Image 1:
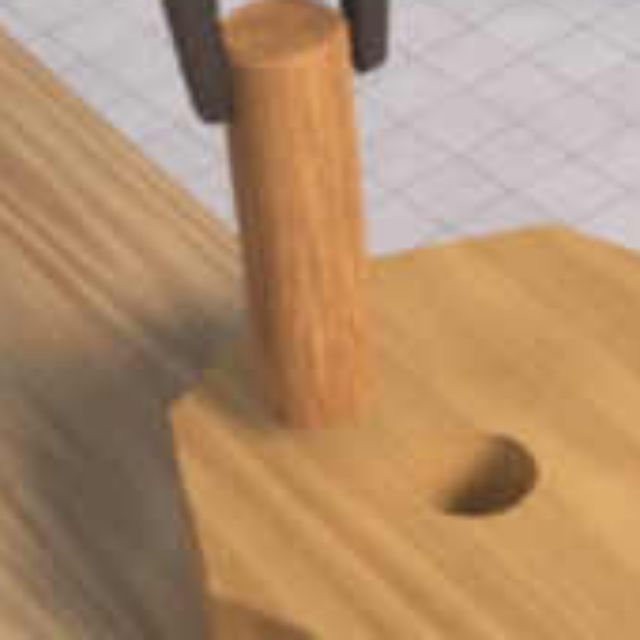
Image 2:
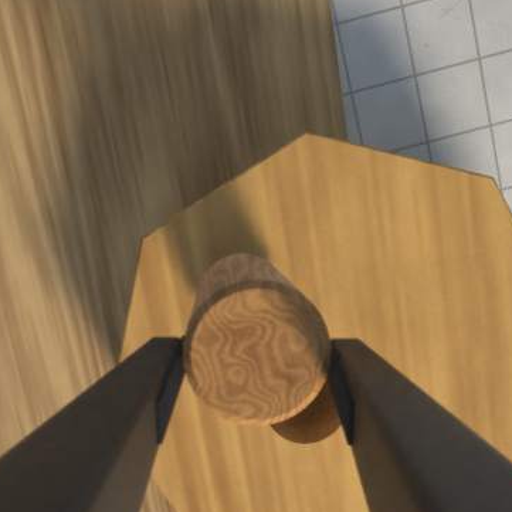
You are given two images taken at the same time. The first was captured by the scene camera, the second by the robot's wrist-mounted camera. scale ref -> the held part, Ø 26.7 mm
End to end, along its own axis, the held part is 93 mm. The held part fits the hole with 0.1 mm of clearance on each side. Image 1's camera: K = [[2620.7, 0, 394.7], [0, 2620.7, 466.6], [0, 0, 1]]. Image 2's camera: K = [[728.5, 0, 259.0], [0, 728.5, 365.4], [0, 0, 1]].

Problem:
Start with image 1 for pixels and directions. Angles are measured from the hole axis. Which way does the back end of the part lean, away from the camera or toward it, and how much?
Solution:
Away from the camera, 3 degrees.
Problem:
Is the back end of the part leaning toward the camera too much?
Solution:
No
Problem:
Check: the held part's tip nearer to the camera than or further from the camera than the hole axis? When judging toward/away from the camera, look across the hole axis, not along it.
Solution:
further
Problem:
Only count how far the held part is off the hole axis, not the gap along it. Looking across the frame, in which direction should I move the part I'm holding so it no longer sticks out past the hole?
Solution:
To the right.
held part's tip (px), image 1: x=319, y=395
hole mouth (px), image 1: x=474, y=474
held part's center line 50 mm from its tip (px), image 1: x=299, y=206
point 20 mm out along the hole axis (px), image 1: x=469, y=403
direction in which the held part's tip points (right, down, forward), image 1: [0.07, 0.77, 0.64]
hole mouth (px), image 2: x=305, y=404
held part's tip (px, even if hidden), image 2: x=242, y=297
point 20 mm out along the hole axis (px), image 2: x=311, y=424
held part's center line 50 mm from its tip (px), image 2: x=248, y=321
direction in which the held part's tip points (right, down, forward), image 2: [-0.05, -0.20, 0.98]
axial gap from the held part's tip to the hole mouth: 5 mm
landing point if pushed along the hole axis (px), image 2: x=242, y=295
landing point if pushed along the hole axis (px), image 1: x=321, y=411
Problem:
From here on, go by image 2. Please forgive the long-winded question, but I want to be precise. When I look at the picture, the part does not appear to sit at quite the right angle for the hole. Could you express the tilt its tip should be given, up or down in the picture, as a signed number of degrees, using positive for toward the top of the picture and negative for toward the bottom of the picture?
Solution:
+2°
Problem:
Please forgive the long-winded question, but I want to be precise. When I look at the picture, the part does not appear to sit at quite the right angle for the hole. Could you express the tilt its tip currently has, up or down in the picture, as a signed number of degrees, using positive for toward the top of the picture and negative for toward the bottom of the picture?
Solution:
-2°
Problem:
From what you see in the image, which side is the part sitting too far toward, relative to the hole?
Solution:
The left
